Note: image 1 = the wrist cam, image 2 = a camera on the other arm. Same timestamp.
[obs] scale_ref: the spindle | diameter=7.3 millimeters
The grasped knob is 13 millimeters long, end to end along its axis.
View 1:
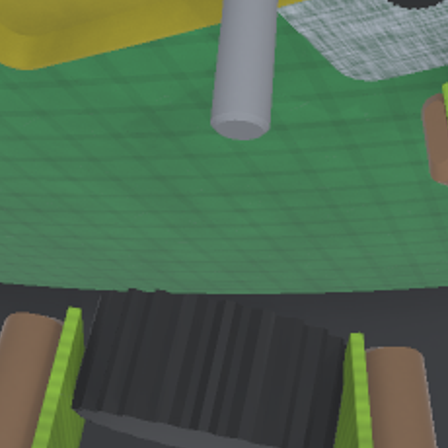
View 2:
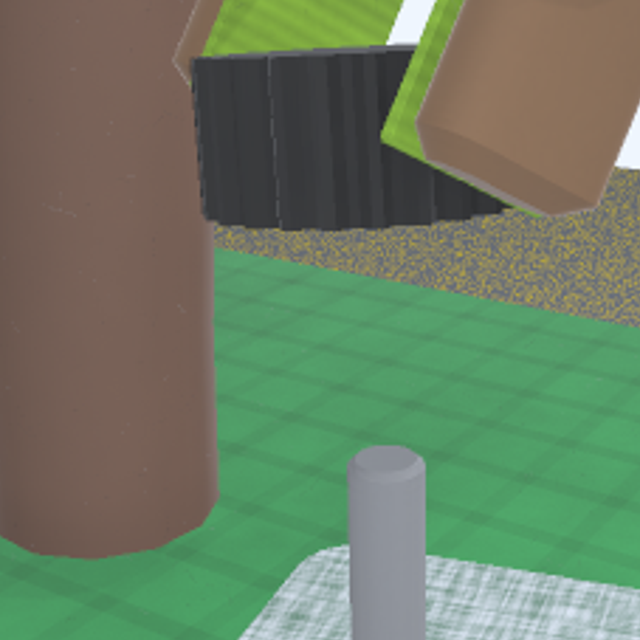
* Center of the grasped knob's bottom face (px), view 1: [222, 330]
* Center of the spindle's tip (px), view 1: [239, 130]
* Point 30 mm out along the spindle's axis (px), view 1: [219, 375]
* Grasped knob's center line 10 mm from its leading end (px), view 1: [204, 414]
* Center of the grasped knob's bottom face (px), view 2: [367, 205]
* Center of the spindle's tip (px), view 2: [386, 458]
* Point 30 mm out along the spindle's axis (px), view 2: [381, 140]
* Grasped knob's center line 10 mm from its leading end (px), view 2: [360, 88]
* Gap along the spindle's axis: 24.6 mm
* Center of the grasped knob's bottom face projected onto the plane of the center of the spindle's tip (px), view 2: [371, 463]
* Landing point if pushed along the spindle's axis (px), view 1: [239, 135]
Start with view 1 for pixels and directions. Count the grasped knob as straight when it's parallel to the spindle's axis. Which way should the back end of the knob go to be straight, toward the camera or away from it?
Away from the camera, by 2°.
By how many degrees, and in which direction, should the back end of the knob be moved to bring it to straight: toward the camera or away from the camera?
2°, away from the camera
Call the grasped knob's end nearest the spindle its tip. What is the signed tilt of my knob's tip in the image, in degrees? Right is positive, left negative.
7°
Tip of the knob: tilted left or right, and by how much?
Right by 7°
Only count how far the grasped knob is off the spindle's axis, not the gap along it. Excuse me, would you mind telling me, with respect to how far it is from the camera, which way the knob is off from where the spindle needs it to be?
Too far from the camera
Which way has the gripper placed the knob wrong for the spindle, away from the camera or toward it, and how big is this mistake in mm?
Away from the camera, 1.7 mm.
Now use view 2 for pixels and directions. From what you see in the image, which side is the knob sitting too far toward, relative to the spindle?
The left
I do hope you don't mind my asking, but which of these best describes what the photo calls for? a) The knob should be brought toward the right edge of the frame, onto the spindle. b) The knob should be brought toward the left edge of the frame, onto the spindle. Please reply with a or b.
a
